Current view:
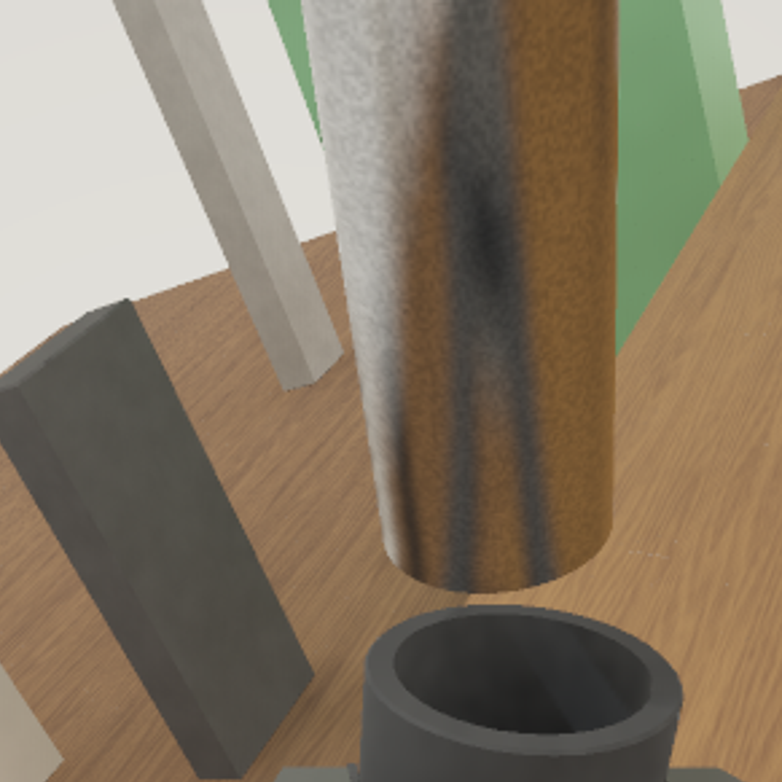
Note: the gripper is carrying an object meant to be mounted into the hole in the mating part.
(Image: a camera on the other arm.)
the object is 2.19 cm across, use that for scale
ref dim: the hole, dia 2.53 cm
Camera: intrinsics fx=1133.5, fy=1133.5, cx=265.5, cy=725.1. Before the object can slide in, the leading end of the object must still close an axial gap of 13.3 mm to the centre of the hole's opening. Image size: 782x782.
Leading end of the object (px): [495, 523]
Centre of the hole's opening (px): [520, 668]
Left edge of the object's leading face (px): [384, 527]
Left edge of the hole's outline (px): [394, 655]
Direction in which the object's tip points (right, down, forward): [0.20, 0.71, 0.67]
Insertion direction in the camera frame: [0.00, 0.86, 0.52]
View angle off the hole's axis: 63 degrees
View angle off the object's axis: 56 degrees
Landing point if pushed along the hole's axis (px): [482, 646]
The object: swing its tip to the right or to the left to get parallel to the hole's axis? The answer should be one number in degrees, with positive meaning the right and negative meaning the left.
-8
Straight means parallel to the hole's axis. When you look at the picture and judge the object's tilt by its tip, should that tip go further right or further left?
The tip should go further left.
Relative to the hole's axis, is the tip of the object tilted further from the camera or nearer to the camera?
Further
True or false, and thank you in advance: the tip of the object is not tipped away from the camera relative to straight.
False
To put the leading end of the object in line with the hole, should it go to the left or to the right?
Right
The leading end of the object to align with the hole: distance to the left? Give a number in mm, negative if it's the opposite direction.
-4.1
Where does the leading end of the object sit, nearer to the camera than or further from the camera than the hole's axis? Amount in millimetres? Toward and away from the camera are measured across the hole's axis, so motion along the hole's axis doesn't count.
4.1 mm further
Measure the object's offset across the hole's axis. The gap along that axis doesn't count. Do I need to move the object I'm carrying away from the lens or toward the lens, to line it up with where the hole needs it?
I need to move it toward the lens.
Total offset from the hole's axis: 5.8 mm
